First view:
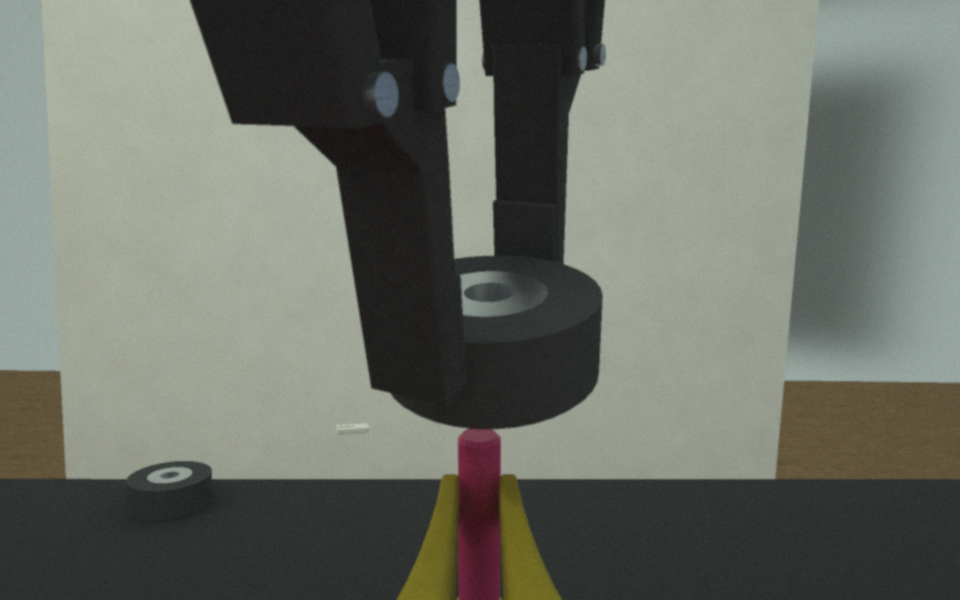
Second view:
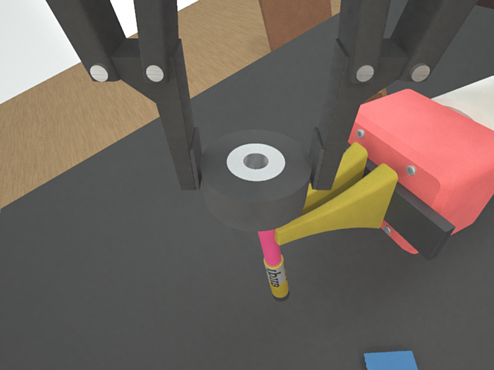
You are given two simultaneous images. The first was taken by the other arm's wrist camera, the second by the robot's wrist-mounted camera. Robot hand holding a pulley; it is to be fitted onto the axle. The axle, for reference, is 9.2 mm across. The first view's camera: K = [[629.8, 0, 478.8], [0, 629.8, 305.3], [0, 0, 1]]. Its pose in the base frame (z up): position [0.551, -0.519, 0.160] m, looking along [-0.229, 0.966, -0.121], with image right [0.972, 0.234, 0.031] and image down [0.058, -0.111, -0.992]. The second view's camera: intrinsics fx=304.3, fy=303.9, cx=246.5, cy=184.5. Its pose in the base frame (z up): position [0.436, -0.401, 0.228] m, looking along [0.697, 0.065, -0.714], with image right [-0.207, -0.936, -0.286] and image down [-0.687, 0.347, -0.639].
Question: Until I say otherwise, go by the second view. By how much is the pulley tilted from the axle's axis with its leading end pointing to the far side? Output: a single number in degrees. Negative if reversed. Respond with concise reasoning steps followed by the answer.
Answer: If it were straight, the pulley would be seen about 42° from end-on
It's seen about 44° from end-on
Its tail end leans 44 - 42 = 2° to the far side, so its leading end points to the near side
Answer: -2
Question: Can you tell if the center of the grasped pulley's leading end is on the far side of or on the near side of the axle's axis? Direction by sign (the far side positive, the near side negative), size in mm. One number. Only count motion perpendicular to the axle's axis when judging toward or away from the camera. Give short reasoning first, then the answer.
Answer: The second view: leading end at (255, 192), axle at (263, 214)
The first view: leading end at (491, 370), axle at (479, 434)
Let g be the gap along the axis, d the offset away from the second view's camera, and s the offset to the right in the second view
s ≈ -1.5 mm
In the second view it looks 10.2 mm out along the axis: 0.61 g + 0.79 d + 0.01 s = 10.2
In the first view it looks 12.9 mm out along the axis: 0.9 g - 0.13 d - 0.41 s = 12.9
Solving: g = 14.0 mm, d = 2.2 mm
Answer: 2.2
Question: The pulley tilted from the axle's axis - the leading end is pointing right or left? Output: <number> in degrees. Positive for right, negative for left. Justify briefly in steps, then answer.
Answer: Leading end at (255, 192)
10 mm back along its center line: (255, 175)
If it were straight, that would be at (251, 176)
The difference has a component of 4.3 px right
At about 2.45 px/mm, that's 4.3 / 2.45 = 1.8 mm
Its tail end leans asin(1.8 / 10) = 10° that way, so its leading end points left
Answer: -10
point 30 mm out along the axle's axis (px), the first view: (479, 295)
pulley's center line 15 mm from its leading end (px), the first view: (489, 303)
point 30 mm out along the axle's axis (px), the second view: (253, 168)
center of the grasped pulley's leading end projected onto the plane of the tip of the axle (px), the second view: (259, 211)
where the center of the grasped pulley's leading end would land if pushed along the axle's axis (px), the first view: (491, 432)
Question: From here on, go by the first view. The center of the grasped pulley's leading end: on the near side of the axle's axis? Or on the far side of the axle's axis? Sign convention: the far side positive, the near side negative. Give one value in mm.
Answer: 0.8
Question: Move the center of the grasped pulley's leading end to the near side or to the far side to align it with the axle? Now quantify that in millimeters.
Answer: near side, 0.8 mm
